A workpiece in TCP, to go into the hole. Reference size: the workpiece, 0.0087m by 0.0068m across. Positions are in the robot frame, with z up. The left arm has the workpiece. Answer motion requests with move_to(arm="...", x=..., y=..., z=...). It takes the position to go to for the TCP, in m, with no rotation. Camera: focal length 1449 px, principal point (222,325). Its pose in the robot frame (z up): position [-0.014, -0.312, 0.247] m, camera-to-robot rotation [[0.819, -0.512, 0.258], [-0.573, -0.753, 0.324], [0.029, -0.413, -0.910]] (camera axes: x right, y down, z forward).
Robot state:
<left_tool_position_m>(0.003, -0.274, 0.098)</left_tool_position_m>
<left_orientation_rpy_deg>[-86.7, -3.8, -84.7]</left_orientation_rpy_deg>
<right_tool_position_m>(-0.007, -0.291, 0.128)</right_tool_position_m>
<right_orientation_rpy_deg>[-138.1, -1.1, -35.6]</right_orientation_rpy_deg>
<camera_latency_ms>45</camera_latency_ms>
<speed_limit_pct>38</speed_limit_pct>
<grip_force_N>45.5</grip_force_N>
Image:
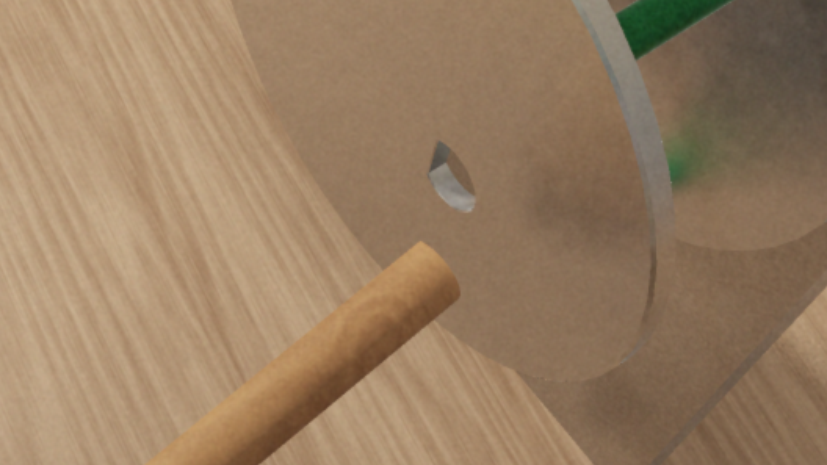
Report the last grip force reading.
45.5 N

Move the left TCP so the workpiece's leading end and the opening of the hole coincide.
move_to(arm="left", x=0.012, y=-0.265, z=0.098)
